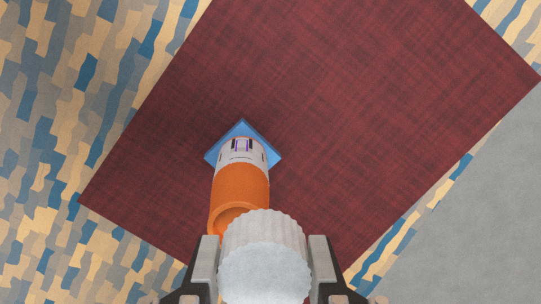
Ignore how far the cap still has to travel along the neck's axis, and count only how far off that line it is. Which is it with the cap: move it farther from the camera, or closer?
Move it farther from the camera, 10.2 mm.
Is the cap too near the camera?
Yes
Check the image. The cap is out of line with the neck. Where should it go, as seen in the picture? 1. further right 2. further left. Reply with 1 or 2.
2
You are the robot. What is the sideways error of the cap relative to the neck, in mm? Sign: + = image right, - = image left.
+13.5 mm
